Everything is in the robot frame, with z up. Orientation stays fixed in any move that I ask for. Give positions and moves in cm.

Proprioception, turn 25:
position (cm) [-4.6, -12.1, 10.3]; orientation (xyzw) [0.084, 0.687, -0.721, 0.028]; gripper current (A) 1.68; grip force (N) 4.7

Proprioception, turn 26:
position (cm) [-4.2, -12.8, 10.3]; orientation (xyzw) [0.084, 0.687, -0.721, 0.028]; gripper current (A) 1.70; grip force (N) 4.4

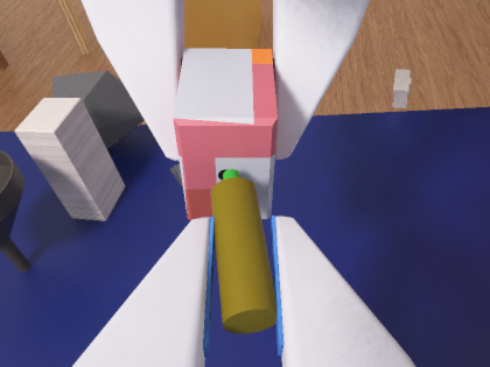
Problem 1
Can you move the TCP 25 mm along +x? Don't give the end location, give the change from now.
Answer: [2.5, 0.0, 0.0]

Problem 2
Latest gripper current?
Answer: 1.70 A

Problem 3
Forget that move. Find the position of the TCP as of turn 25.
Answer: [-4.6, -12.1, 10.3]
